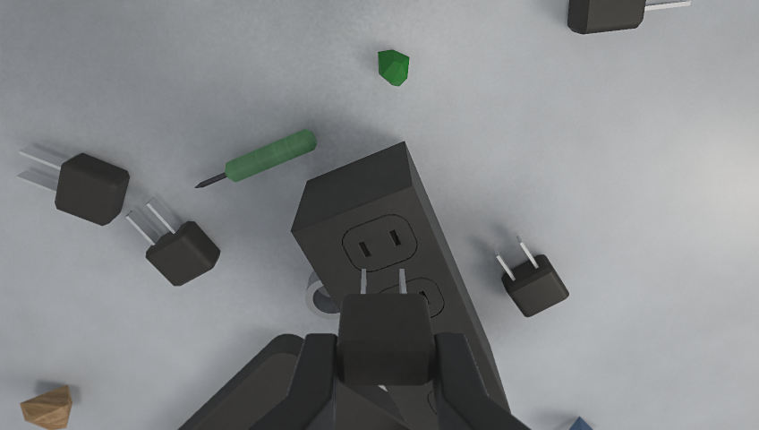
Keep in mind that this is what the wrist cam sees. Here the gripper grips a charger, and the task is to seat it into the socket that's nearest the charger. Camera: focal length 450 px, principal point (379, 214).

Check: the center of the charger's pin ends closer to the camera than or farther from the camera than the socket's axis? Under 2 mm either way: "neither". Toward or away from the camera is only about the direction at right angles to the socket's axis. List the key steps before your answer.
Tip at (382, 275), socket at (379, 244)
Gap along the axis ≈ 20.9 mm
Pushed straight in, it lands at (381, 243)
Its miss has a component of 0.7 px closer to the camera
Scale that way ≈ 2.24 px/mm
Offset = 0.7 / 2.24 = 0.3 mm
So: neither

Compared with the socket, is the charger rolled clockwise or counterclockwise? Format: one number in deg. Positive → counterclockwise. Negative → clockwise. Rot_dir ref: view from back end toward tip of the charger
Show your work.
Across its tip, its midline runs from (361, 275) to (403, 275)
Matched to the socket, that would run from (363, 282) to (402, 268)
So it's rolled about 24° clockwise
So: -24

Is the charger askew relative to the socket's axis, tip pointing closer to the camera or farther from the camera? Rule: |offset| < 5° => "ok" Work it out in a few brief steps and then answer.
If it were straight, the charger would be seen about 36° from end-on
It's seen about 35° from end-on
Its back end leans 36 - 35 = 1° closer to the camera, so its tip points farther from the camera
So: ok

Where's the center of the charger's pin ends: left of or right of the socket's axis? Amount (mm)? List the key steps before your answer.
Tip at (382, 275), socket at (379, 244)
Gap along the axis ≈ 20.9 mm
Pushed straight in, it lands at (381, 243)
Its miss has a component of 2.1 px right
Scale that way ≈ 2.63 px/mm
Offset = 2.1 / 2.63 = 0.8 mm
So: right, 0.8 mm

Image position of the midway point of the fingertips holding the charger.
(385, 354)

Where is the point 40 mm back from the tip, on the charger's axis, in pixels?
(385, 364)

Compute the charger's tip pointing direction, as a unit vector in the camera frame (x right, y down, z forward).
[-0.01, -0.45, 0.89]

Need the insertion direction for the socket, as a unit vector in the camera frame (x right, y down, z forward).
[-0.01, -0.47, 0.88]

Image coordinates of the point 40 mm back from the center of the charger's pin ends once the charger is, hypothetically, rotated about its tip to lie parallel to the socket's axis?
(385, 366)

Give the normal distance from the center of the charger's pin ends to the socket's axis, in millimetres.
0.9 mm
